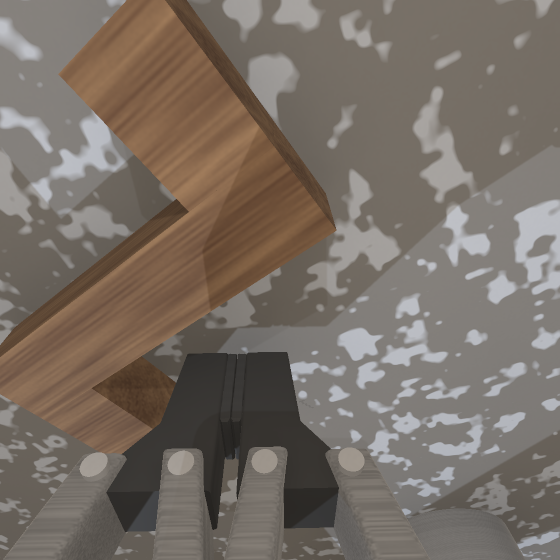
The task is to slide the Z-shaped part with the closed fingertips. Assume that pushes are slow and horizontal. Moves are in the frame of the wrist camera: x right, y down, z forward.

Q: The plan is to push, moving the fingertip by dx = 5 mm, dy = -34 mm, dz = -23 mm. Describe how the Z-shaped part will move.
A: It slides, and turns counterclockwise by about 15° (seen from above).
